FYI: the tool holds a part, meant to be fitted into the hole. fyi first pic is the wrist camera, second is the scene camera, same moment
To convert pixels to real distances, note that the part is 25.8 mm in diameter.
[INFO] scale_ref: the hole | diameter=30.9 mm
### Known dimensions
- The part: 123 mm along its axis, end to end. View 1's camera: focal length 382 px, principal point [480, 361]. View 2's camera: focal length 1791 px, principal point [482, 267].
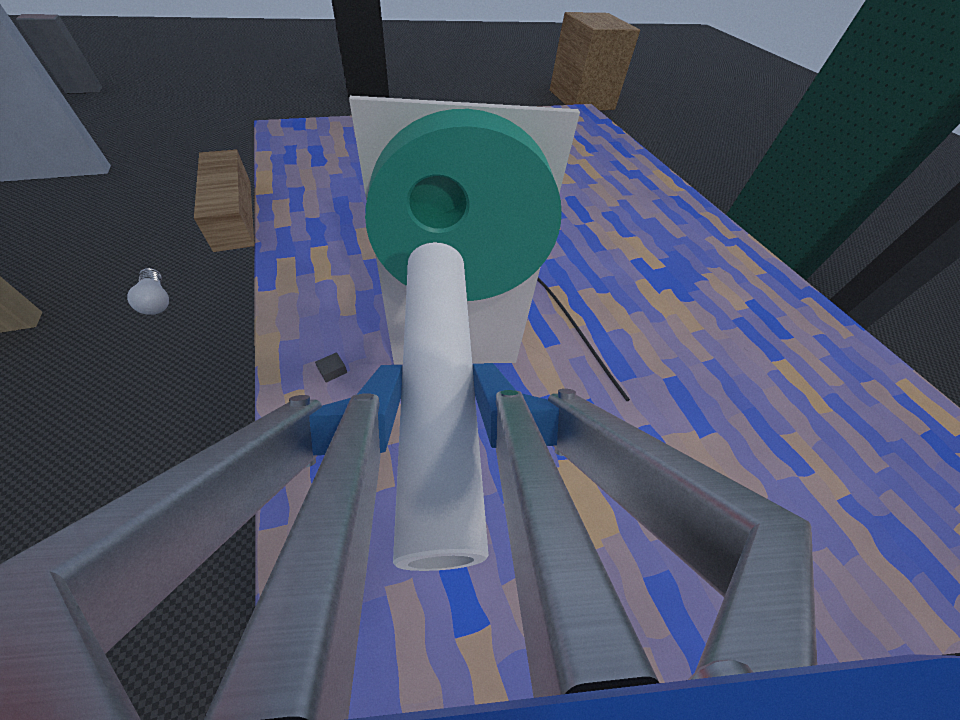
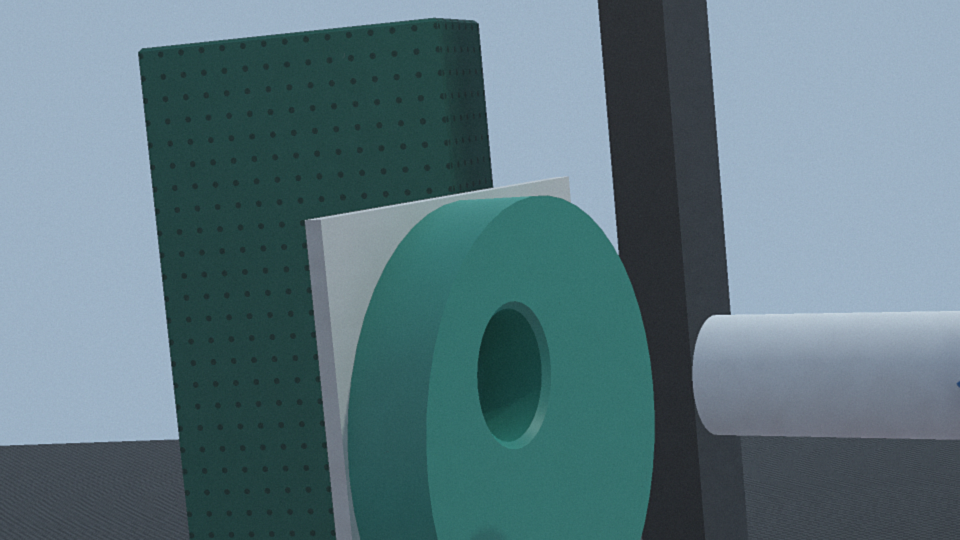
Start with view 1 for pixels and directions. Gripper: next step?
It's lined up and straight, so push it straight in.

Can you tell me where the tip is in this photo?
[436, 266]

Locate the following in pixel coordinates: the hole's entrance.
[438, 205]

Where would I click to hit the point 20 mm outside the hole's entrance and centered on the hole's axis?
[438, 227]

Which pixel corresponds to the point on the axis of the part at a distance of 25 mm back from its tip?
[436, 304]

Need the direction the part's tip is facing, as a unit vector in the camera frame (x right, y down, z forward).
[-0.08, -0.80, 0.60]

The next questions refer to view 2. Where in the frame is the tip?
[717, 374]

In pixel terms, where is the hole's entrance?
[515, 375]

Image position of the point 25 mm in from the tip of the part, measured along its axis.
[827, 375]

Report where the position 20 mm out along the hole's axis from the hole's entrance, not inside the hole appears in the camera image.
[592, 375]

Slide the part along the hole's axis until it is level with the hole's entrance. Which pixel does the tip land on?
[511, 374]

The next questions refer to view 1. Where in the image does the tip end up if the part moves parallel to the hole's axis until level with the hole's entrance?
[435, 204]

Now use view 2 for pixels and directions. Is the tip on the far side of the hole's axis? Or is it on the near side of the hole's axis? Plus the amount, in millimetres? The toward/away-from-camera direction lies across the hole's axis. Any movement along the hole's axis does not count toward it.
1.7 mm to the near side

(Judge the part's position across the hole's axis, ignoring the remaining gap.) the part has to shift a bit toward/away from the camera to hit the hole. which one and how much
away, 1.7 mm
